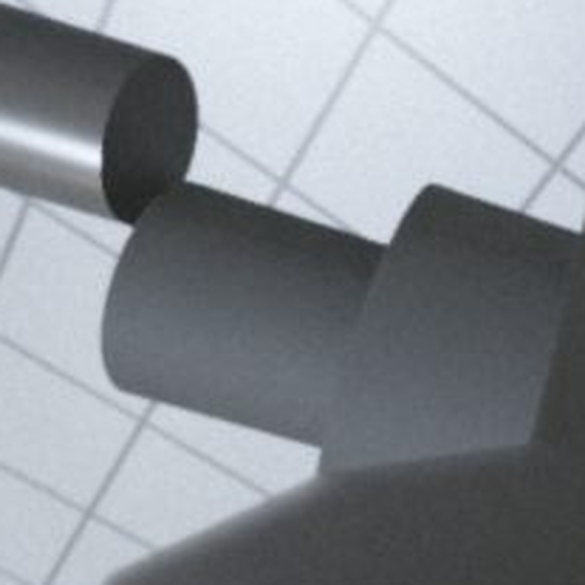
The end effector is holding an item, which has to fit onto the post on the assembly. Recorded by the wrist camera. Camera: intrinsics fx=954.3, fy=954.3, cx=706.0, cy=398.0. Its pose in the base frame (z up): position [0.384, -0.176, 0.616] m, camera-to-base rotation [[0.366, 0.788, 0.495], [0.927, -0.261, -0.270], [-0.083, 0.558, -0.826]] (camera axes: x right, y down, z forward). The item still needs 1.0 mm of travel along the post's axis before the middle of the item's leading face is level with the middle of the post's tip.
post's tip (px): [153, 142]
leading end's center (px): [159, 286]
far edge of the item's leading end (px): [200, 291]
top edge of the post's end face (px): [177, 58]
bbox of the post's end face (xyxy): [100, 54, 198, 227]
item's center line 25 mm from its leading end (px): [461, 379]
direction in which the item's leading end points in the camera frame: [-0.94, -0.30, -0.17]
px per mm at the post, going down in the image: 13.2
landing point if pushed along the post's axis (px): [147, 283]
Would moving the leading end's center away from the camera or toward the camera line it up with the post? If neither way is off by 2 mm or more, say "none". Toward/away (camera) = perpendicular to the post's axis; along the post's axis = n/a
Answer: toward
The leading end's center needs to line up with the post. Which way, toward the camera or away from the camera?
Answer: toward
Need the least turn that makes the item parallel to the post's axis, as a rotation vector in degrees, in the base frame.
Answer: [2, -2, 3]
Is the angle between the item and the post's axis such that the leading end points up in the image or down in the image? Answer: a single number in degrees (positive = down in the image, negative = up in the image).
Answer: -1
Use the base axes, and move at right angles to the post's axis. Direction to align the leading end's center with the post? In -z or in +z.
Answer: -z
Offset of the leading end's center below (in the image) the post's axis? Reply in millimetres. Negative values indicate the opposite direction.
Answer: 11
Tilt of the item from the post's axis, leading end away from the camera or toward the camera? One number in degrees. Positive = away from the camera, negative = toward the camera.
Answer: -4
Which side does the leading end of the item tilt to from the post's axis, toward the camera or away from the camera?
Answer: toward
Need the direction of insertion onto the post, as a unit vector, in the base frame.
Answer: [-0.62, -0.79, 0.00]
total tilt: 4°
